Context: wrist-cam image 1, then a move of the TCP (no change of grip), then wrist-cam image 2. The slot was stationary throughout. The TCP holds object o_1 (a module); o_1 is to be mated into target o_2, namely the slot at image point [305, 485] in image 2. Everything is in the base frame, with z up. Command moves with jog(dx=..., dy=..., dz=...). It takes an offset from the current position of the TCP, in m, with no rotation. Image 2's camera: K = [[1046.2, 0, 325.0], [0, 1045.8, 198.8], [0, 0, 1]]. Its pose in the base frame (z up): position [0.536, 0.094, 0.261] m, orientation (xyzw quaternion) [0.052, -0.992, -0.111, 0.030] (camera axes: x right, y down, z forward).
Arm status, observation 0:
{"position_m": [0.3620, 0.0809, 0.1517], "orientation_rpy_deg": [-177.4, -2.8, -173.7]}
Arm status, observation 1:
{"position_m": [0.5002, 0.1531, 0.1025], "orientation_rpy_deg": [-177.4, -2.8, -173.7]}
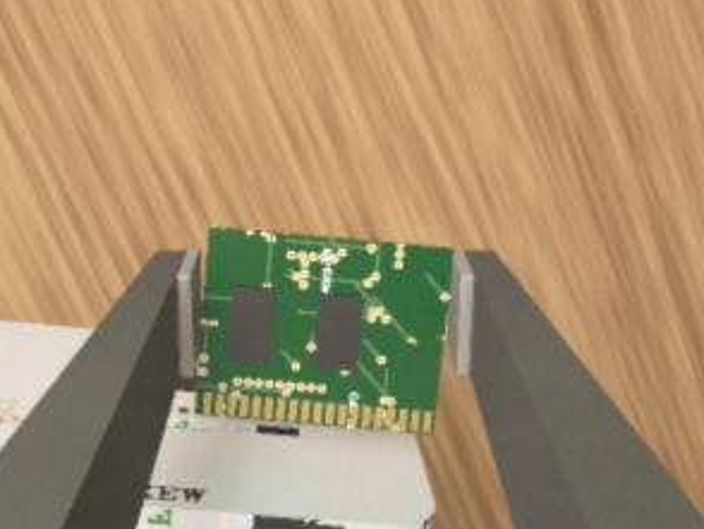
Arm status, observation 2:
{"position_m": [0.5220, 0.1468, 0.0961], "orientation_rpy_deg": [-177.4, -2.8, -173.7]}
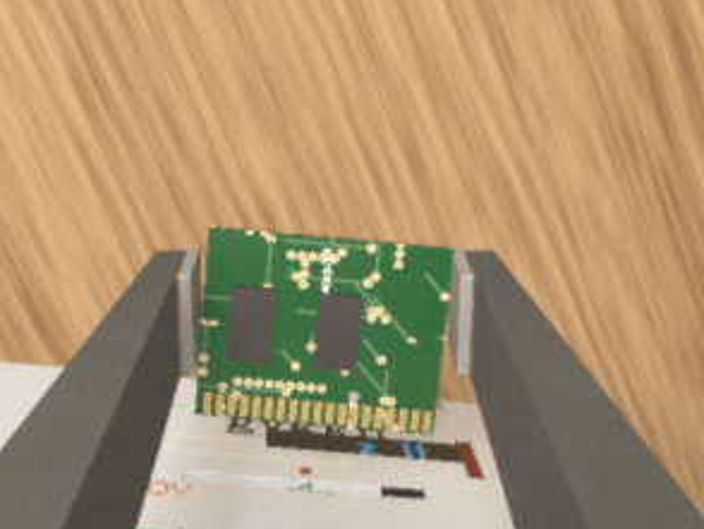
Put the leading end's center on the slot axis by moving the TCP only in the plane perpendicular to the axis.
jog(dx=0.0001, dy=0.0000, dz=0.0001)
